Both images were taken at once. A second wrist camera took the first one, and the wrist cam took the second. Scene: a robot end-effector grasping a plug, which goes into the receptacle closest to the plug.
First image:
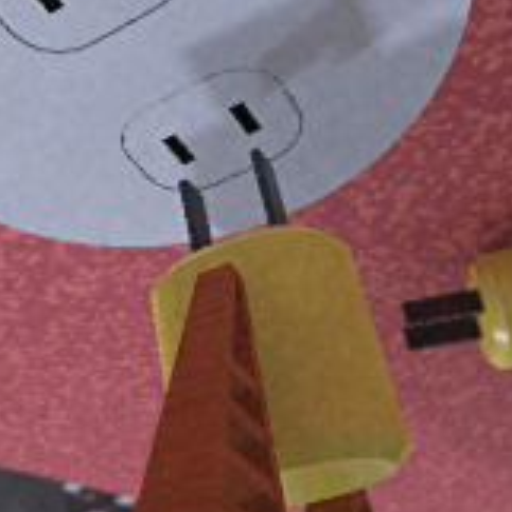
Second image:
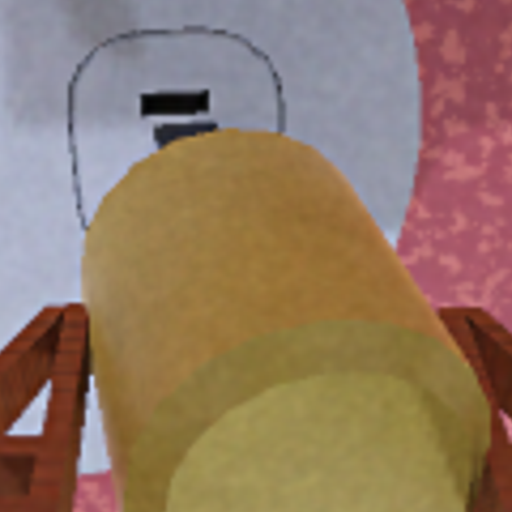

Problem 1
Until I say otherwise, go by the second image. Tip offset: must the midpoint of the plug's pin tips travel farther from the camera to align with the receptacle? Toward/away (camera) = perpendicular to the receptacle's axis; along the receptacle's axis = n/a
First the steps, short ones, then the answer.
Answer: The second image: tip at (183, 184), receptacle at (177, 156)
The first image: tip at (225, 172), receptacle at (211, 134)
Let g be the gap along the axis, d the offset away from the second image's camera, and s the offset to the right in the second image
s ≈ 0.6 mm
In the second image it looks 2.9 mm out along the axis: 0.44 g + 0.9 d - 0.01 s = 2.9
In the first image it looks 6.4 mm out along the axis: 0.71 g + 0.26 d + 0.66 s = 6.4
Solving: g = 8.9 mm, d = -1.1 mm
Answer: Yes
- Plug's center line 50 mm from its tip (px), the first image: (296, 476)
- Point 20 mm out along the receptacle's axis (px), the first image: (224, 225)
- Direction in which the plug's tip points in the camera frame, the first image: [-0.13, -0.86, 0.50]
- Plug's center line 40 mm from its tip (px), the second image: (276, 421)
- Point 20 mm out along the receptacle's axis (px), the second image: (179, 249)
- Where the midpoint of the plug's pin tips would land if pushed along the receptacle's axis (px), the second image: (182, 147)
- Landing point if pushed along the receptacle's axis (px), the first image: (219, 134)
